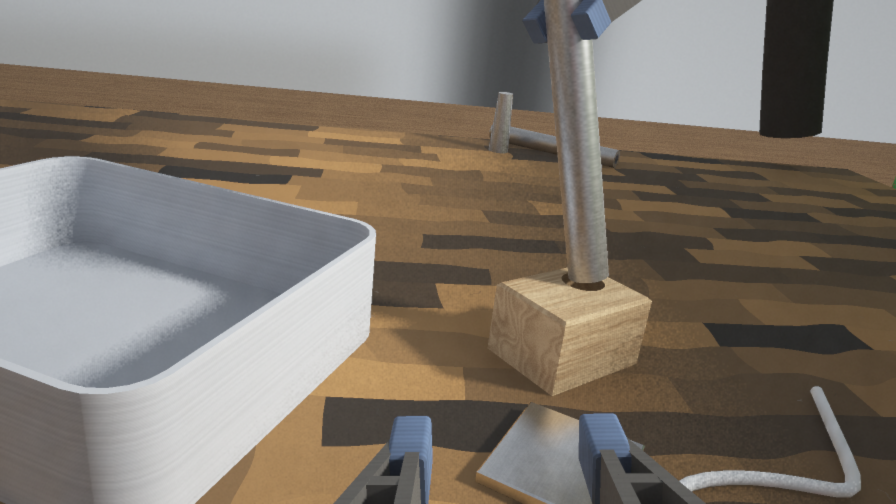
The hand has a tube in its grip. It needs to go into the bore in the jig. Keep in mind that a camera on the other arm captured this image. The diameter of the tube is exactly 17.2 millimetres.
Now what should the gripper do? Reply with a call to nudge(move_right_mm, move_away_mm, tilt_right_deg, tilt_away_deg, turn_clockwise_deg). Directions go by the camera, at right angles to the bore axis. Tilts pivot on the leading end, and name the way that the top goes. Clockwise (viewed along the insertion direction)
nudge(-1.7, -0.4, 15, -1, 0)
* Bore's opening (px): (583, 281)
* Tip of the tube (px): (588, 275)
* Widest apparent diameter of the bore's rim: 44 px
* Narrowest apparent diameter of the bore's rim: 17 px
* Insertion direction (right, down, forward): [-0.10, 0.92, 0.38]
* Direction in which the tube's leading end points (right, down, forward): [0.14, 0.95, 0.30]
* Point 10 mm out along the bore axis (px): (587, 260)
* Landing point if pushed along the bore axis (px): (587, 281)
